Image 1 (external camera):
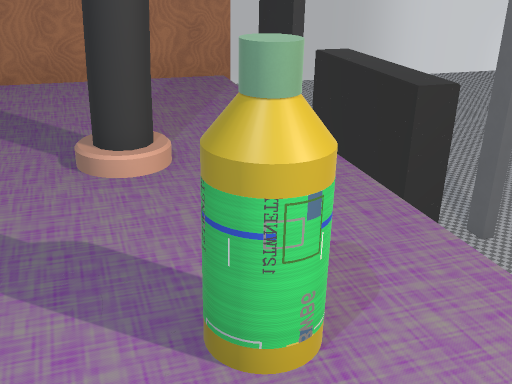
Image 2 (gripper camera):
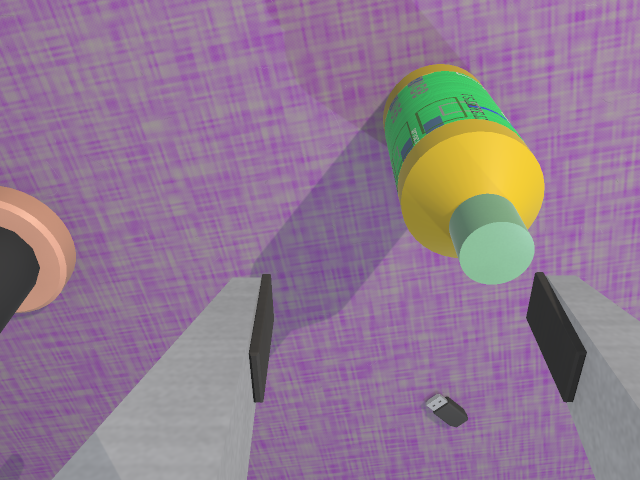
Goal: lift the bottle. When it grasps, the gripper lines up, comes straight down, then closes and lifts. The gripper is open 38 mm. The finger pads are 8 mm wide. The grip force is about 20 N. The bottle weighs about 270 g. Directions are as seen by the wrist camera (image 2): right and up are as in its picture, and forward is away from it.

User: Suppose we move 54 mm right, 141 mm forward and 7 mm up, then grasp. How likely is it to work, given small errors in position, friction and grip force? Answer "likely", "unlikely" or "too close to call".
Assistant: likely

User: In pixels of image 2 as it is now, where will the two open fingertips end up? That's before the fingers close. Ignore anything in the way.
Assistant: (442, 242) and (542, 241)

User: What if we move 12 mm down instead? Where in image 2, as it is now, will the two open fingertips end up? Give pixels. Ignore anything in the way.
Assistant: (274, 377) and (531, 377)

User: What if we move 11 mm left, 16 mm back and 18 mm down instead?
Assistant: (170, 452) and (483, 452)

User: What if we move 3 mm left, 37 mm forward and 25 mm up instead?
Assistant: (272, 161) and (453, 160)

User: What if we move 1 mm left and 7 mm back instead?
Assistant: (258, 301) and (537, 299)
